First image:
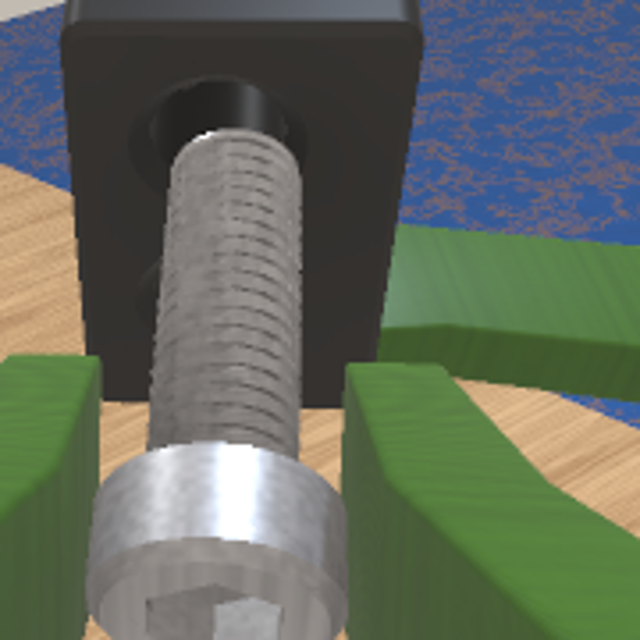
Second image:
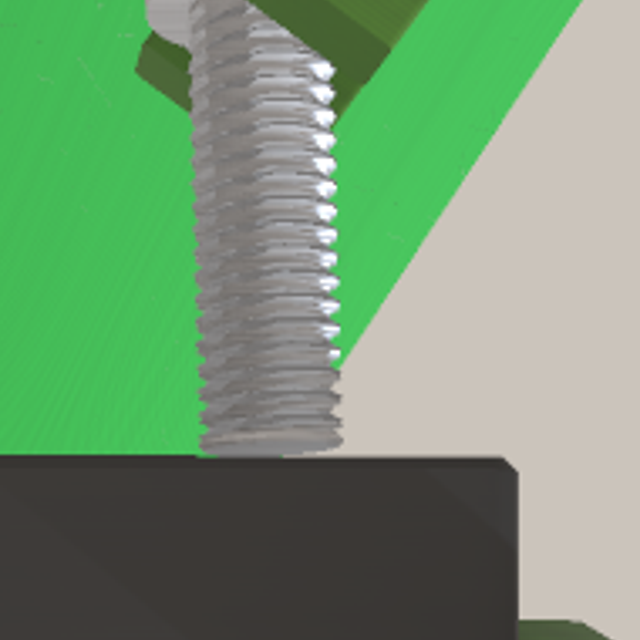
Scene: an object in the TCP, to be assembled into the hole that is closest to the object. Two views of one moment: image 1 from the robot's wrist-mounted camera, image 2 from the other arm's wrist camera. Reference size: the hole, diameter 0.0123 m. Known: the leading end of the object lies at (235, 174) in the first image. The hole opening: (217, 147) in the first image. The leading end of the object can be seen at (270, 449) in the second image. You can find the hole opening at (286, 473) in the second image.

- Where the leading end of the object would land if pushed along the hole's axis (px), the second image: (270, 471)
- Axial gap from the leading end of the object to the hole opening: 1.9 mm
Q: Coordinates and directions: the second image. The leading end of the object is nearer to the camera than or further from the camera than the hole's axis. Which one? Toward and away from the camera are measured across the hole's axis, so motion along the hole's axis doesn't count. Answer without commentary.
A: Nearer
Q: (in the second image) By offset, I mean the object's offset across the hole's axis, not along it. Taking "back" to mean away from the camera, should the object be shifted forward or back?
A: back
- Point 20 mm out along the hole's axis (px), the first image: (212, 309)
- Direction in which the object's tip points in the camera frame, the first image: [0.11, -0.76, 0.64]
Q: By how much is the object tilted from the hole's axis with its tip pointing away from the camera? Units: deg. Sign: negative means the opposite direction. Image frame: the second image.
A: -1
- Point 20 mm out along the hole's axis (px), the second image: (286, 232)
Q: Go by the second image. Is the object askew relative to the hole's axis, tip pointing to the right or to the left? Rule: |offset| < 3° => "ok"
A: ok
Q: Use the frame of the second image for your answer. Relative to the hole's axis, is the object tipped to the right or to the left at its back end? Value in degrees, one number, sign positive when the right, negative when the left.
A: -1
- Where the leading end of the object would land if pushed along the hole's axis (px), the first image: (235, 160)
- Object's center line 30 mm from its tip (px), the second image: (261, 85)
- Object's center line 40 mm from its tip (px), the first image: (217, 555)
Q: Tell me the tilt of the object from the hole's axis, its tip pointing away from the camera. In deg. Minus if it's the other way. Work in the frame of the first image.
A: -1
